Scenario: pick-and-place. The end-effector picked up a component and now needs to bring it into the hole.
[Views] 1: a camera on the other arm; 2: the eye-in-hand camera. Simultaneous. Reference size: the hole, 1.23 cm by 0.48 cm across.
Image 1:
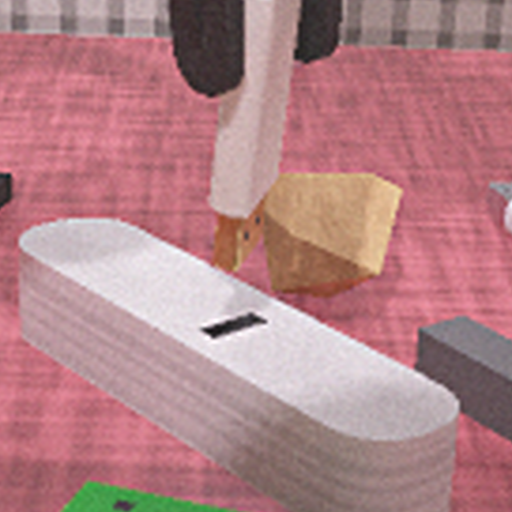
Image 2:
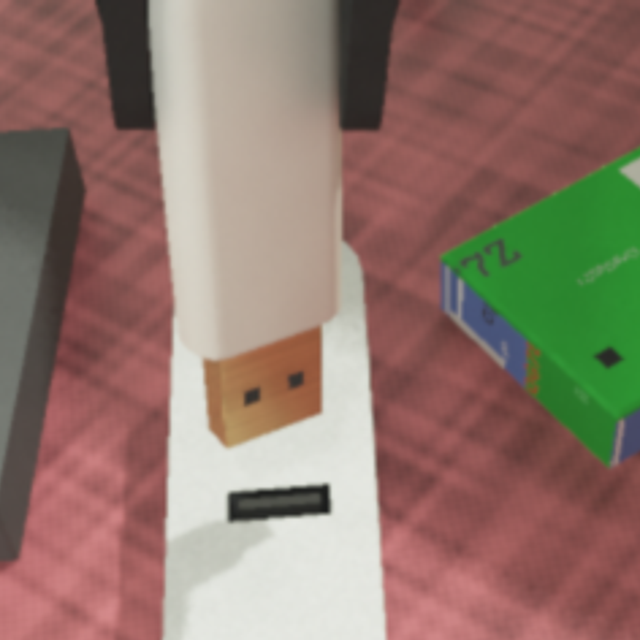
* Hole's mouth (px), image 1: (233, 325)
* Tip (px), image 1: (236, 252)
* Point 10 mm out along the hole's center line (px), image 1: (235, 272)
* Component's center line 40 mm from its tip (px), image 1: (262, 38)
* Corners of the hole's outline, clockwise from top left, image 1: (197, 329), (252, 312), (269, 321), (214, 339)
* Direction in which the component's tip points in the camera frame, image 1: [-0.13, 0.82, 0.56]
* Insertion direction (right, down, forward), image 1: [-0.06, 0.92, 0.40]
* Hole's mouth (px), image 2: (278, 502)
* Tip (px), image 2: (265, 422)
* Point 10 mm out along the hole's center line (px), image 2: (269, 445)
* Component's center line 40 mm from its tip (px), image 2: (247, 40)
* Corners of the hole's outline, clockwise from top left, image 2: (226, 491), (330, 482), (332, 514), (226, 523)
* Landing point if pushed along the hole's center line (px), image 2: (279, 503)
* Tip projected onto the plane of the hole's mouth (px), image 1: (233, 325)

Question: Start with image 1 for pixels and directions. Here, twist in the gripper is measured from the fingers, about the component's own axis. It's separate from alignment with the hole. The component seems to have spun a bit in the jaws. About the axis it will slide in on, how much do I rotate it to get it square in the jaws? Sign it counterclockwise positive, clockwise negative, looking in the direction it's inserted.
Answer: -29°

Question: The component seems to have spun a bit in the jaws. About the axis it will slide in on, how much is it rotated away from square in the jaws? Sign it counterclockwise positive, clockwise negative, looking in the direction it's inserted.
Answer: 29°

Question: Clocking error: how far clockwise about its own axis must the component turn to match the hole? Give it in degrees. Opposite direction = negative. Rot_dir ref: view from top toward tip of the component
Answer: 30

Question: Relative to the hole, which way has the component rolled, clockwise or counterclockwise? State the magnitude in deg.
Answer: Counterclockwise, 30 deg

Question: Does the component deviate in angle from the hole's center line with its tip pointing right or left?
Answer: Left

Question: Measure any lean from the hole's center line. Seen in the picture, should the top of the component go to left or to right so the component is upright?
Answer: left

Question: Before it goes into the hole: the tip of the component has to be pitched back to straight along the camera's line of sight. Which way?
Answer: Toward the lens

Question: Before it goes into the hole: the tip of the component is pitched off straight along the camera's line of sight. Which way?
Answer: Away from the lens
